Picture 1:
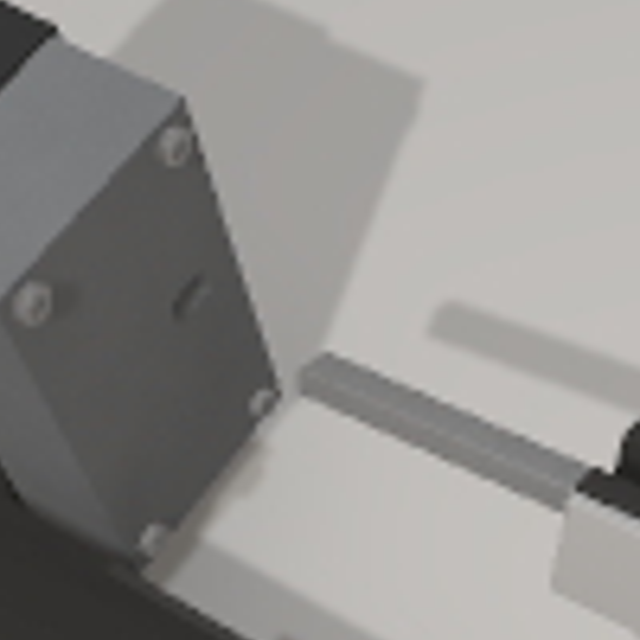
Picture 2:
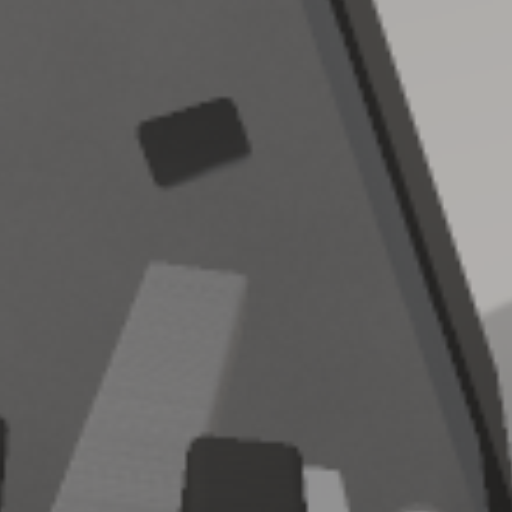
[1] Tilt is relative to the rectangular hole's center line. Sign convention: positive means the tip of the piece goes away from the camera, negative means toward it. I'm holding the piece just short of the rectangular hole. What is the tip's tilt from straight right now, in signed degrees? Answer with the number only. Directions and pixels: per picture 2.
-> 6

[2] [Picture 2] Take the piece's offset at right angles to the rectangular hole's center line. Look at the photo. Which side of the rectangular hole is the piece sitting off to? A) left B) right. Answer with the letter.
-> B

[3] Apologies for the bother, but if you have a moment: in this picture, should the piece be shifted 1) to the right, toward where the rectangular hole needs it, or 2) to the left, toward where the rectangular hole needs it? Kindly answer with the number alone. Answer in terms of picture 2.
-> 2

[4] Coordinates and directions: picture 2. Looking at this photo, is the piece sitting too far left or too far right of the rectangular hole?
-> It's sitting too far right.

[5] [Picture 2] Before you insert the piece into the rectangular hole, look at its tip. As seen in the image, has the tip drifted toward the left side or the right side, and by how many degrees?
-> The right side, 4 degrees

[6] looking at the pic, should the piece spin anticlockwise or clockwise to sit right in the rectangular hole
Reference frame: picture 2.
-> anticlockwise

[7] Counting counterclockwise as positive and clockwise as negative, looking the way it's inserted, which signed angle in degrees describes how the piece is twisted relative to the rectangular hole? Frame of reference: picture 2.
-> -26°

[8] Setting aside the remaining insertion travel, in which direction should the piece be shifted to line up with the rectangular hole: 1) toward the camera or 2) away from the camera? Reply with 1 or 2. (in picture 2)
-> 1

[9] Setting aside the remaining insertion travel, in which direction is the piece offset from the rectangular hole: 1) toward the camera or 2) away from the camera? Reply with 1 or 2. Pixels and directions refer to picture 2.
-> 2
